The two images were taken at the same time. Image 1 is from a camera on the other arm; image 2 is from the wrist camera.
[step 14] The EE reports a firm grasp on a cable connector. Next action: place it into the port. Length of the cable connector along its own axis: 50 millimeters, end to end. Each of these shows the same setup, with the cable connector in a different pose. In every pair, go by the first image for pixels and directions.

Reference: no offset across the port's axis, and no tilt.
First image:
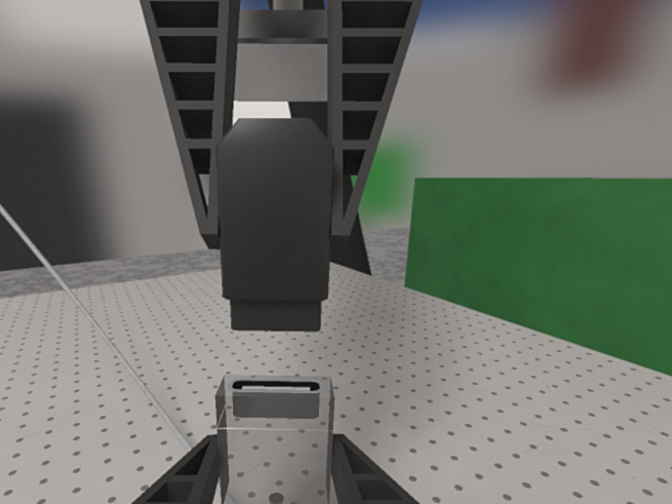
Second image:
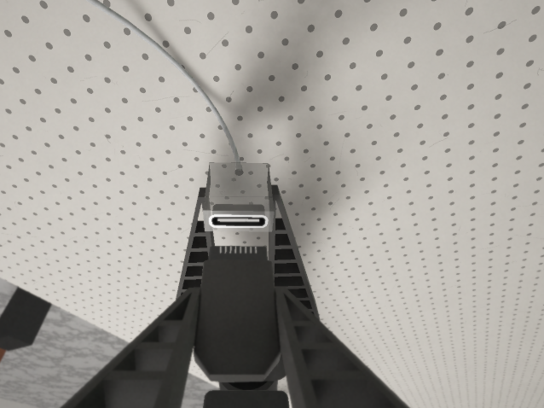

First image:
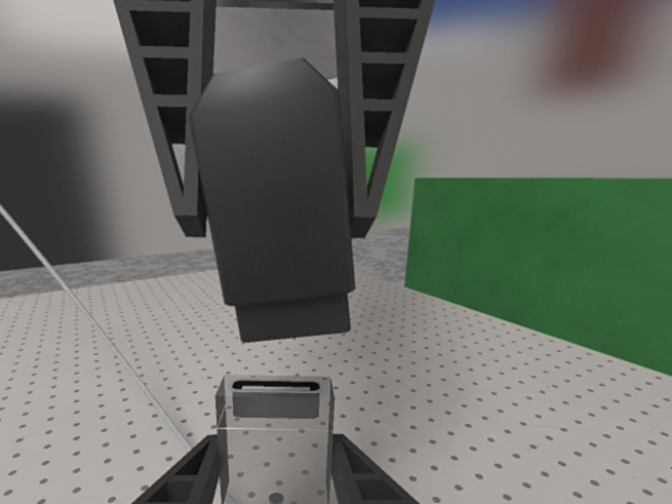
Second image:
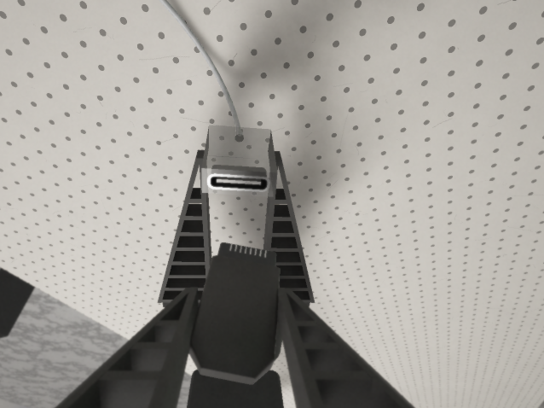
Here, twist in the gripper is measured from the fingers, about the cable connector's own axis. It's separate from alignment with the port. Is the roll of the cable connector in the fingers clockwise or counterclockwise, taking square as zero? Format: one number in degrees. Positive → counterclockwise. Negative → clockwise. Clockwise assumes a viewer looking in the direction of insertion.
-6
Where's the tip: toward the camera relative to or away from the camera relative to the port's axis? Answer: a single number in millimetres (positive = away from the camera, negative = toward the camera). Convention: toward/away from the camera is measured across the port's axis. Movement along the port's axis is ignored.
-19
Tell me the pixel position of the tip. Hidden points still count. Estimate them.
(295, 334)
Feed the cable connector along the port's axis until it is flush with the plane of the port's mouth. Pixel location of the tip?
(294, 422)
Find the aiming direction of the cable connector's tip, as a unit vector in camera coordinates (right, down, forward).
[0.13, 0.95, 0.30]
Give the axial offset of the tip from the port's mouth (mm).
22 mm
